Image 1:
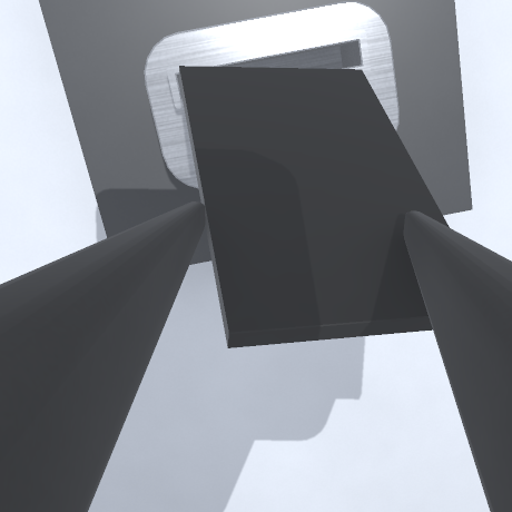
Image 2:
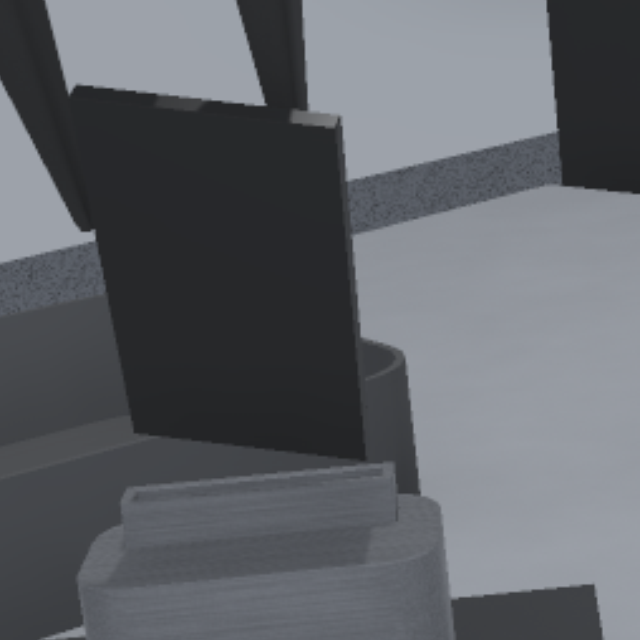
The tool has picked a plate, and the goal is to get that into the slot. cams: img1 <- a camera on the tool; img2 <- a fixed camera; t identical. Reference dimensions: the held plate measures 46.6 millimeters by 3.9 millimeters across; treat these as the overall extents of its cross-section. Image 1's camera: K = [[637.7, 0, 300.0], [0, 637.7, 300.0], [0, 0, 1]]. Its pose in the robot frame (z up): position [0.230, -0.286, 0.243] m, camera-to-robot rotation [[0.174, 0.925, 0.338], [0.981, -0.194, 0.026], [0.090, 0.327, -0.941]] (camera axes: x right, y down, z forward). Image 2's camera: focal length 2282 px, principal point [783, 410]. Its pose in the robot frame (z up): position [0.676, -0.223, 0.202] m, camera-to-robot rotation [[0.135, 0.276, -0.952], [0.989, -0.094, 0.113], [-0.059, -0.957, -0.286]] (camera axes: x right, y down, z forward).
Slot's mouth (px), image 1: [270, 69]
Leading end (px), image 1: [272, 74]
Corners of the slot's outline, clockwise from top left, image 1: [176, 74], [358, 40], [361, 64], [181, 98]
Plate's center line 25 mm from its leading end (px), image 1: [293, 130]
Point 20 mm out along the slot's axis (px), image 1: [273, 68]
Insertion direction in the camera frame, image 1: [-0.09, -0.33, 0.94]
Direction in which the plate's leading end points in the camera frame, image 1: [-0.22, -0.73, 0.64]
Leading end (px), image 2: [252, 440]
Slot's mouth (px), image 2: [259, 482]
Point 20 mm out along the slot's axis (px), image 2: [246, 387]
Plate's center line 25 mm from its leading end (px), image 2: [240, 351]
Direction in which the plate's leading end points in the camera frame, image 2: [-0.07, 0.70, 0.72]
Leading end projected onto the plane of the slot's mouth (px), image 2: [258, 484]
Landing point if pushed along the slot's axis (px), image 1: [271, 74]
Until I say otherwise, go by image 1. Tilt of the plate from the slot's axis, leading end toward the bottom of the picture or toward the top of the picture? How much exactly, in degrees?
29 degrees up
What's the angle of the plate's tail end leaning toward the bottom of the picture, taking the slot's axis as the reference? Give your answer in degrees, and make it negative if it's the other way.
29
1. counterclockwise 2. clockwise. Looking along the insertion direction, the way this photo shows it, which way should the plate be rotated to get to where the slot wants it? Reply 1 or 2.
1
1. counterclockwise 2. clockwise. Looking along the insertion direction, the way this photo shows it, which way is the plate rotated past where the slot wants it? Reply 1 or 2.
2
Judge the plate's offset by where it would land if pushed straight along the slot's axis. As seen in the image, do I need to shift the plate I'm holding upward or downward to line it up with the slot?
upward
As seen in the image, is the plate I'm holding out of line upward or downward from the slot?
downward
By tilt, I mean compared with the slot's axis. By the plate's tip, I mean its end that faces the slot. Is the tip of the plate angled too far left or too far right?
Too far left
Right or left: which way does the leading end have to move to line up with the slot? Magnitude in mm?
0.3 mm left
